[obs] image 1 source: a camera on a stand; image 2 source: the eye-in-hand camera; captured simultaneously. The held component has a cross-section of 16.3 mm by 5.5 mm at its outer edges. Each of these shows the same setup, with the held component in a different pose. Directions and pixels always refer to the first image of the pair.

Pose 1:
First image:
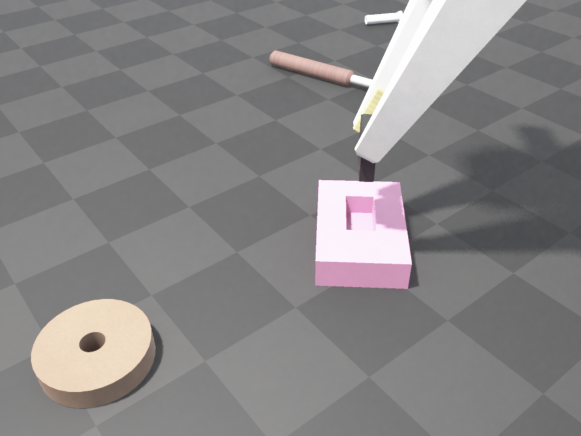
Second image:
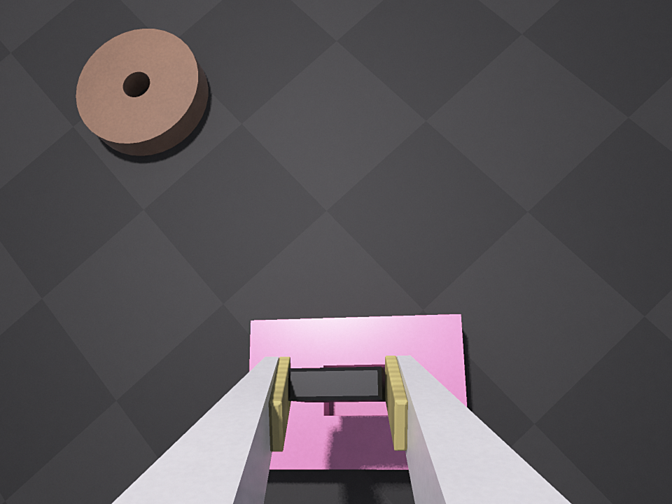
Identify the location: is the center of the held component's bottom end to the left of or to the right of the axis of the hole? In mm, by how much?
Right, 0.7 mm
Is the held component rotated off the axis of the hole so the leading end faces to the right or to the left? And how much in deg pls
0°
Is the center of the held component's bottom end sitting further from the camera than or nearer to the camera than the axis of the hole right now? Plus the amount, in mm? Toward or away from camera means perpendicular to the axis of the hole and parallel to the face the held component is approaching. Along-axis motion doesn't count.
Nearer, 2.8 mm
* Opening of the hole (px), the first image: (360, 212)
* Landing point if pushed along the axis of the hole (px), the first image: (361, 217)

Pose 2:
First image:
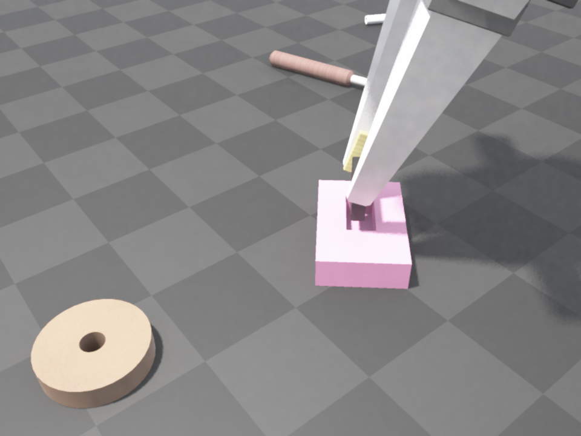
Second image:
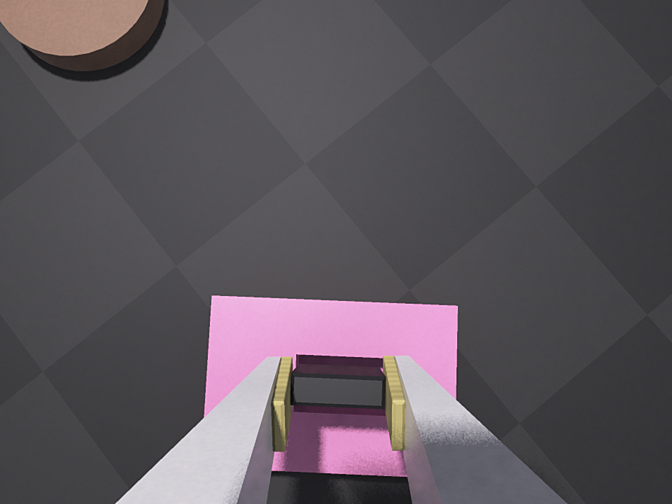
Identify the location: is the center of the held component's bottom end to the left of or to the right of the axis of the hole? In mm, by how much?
Left, 1.4 mm
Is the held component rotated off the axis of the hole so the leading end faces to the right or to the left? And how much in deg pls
0°
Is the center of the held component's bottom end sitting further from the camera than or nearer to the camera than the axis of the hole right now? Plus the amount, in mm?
Nearer, 2.3 mm
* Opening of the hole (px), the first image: (360, 212)
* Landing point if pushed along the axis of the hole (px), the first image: (356, 215)

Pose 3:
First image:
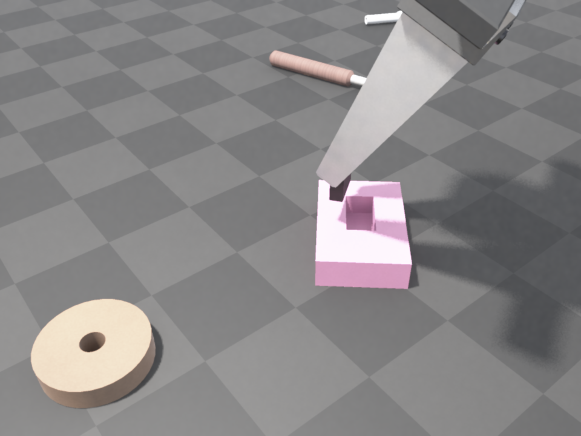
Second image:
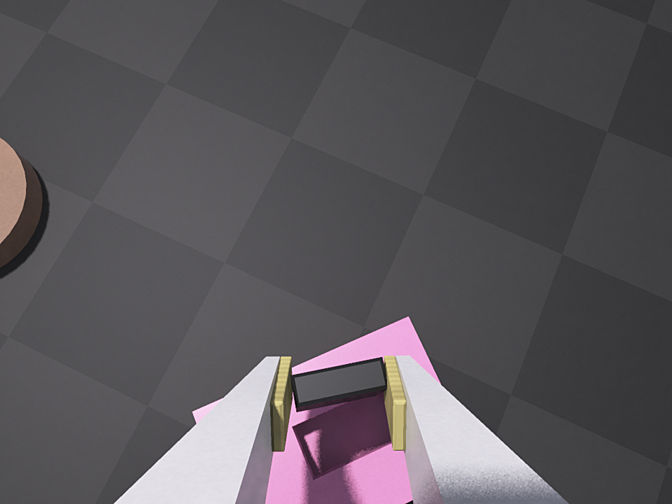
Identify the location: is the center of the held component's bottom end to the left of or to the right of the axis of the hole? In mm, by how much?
Left, 8.8 mm
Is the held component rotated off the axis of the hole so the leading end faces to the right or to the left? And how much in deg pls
0°
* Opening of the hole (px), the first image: (360, 212)
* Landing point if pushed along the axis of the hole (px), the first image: (339, 212)
